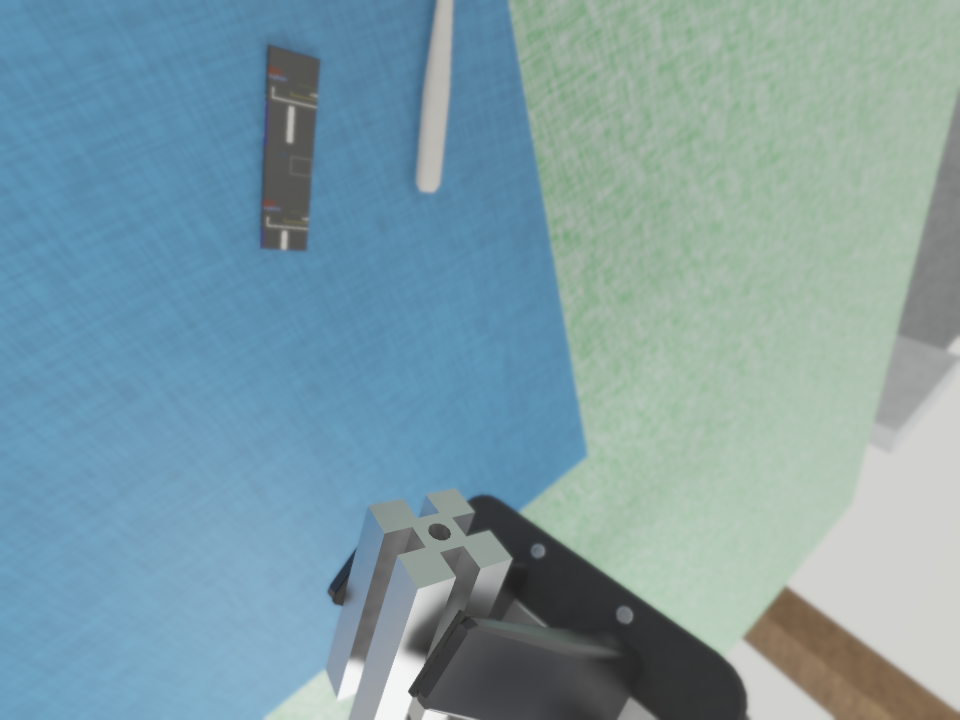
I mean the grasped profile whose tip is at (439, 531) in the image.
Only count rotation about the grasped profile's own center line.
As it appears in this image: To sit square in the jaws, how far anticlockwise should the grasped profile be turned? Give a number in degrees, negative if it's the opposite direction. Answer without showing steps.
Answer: 10
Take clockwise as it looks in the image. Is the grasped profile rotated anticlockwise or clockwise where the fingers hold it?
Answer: Clockwise
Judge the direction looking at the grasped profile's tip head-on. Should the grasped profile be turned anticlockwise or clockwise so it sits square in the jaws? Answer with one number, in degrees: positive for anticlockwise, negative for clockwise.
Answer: 10
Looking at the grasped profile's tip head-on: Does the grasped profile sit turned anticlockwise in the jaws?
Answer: No
